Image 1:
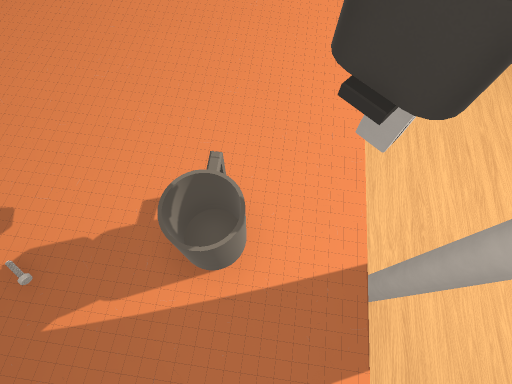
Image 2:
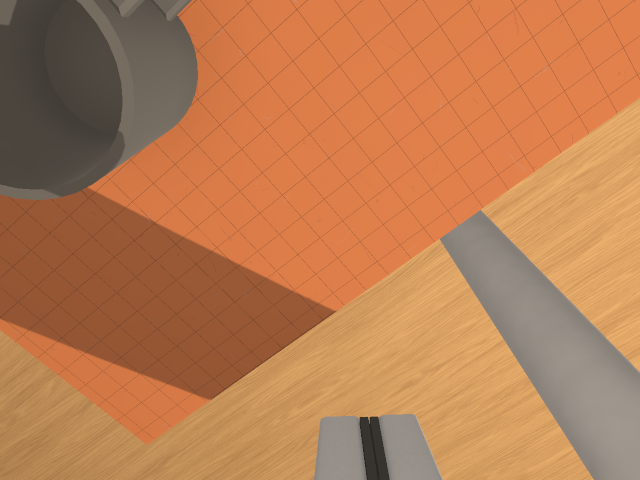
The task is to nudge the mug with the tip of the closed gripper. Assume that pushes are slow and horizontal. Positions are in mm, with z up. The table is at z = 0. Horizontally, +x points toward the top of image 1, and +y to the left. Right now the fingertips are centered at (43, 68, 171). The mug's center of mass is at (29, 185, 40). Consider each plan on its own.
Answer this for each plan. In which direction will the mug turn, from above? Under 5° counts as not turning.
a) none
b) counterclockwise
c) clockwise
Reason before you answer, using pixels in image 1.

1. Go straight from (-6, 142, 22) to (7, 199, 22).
Center of mass: (210, 220)
Path: (253, 259) to (198, 246)
Looking along the push, its line passes 24 mm left of the center of mass.
Pushing on the left turns it clockwise.
Answer: c

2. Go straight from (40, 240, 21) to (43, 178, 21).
Center of mass: (210, 220)
Path: (162, 216) to (220, 213)
Looking along the push, its line passes 14 mm left of the center of mass.
Pushing on the left turns it clockwise.
Answer: c
